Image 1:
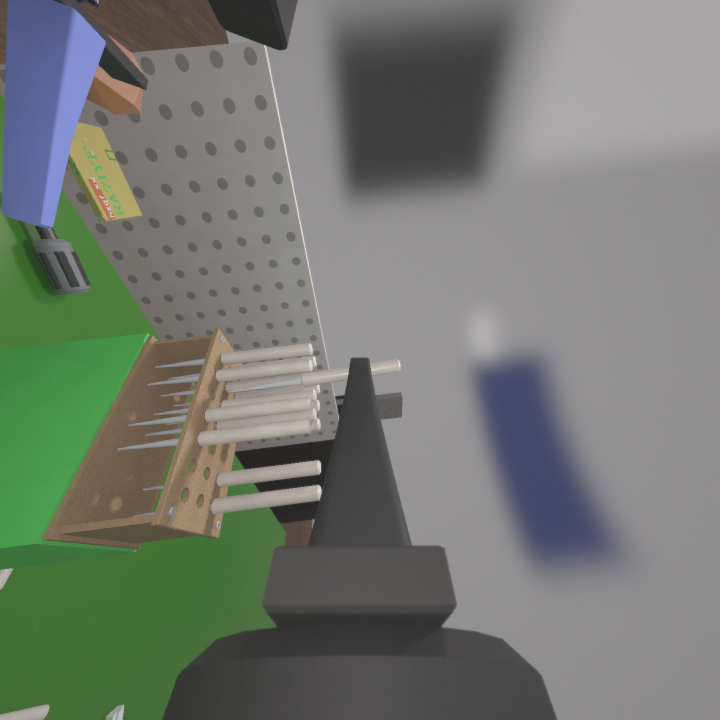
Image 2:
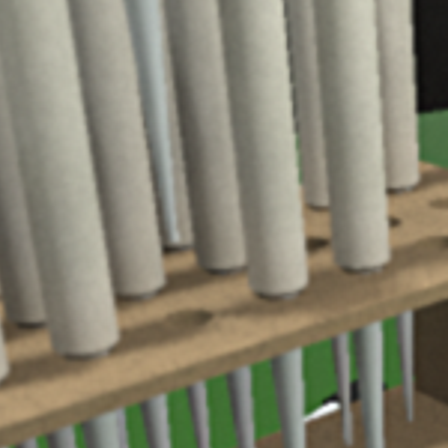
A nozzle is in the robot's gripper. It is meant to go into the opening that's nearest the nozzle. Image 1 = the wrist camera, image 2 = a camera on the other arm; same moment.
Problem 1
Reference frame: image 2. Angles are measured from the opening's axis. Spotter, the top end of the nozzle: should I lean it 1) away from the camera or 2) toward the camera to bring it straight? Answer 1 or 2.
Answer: 1
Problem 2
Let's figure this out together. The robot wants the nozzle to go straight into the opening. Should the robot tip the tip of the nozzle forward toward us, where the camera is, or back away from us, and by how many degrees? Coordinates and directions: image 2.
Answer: Forward toward us, 2 degrees.
